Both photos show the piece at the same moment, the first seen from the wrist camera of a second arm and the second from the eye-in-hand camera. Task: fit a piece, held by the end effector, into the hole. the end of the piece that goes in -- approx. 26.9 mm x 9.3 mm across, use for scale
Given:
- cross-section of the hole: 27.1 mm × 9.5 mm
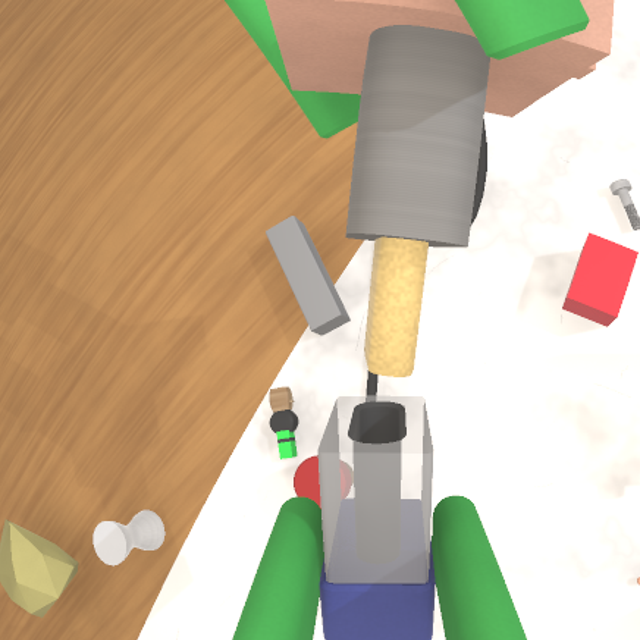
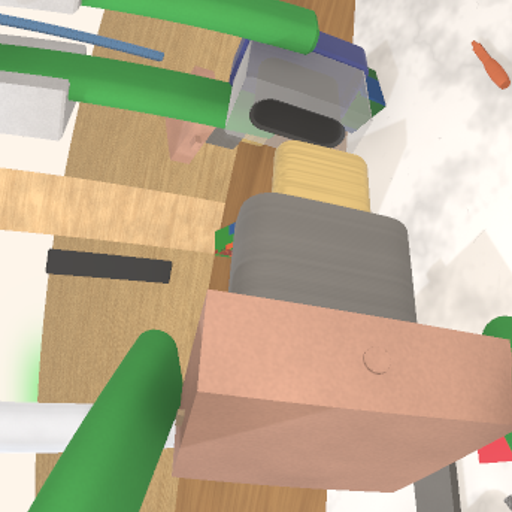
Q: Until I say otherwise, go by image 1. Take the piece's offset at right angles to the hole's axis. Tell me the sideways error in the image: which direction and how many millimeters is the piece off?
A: Right, 1.9 mm
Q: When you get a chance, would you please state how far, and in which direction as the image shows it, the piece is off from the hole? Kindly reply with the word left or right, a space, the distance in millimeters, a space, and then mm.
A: right 1.9 mm
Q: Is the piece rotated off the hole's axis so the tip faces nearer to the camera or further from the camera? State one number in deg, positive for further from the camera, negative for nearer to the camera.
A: -1
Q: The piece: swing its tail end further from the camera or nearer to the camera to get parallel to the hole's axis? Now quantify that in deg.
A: Nearer, 1°
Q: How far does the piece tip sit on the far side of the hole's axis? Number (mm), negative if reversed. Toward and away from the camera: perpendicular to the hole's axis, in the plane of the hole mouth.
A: +7.9
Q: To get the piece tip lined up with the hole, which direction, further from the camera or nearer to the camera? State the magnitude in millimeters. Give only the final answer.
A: Nearer, 7.9 mm
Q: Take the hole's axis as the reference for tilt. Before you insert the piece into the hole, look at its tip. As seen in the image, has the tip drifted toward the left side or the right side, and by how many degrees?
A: The left side, 6 degrees
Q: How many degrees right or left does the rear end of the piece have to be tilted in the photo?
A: 6° left.
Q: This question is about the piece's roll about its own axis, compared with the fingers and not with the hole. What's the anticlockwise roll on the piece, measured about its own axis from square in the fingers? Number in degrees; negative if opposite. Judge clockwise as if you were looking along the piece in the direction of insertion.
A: -20
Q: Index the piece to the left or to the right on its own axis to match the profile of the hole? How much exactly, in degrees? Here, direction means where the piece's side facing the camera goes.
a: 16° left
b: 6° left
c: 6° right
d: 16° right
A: b
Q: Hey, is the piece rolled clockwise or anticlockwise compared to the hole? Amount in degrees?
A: Anticlockwise, 6°
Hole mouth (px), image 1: (378, 420)
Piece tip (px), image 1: (386, 363)
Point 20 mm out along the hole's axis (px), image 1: (377, 325)
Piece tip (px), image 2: (321, 158)
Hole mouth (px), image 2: (297, 124)
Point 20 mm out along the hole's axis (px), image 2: (297, 167)
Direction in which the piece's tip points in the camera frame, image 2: [-0.02, -0.90, 0.44]
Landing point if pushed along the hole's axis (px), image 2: (320, 136)
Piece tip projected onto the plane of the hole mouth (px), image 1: (386, 409)
